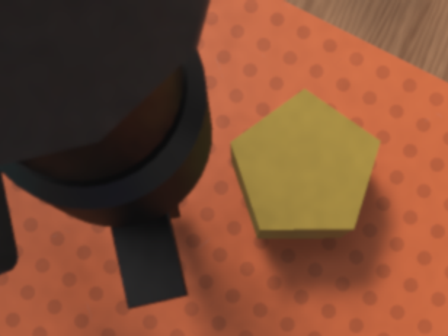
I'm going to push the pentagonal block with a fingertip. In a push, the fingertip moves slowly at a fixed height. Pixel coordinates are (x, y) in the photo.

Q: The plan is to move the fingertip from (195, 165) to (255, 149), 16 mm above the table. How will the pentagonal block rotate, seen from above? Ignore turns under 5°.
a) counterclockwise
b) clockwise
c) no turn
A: b
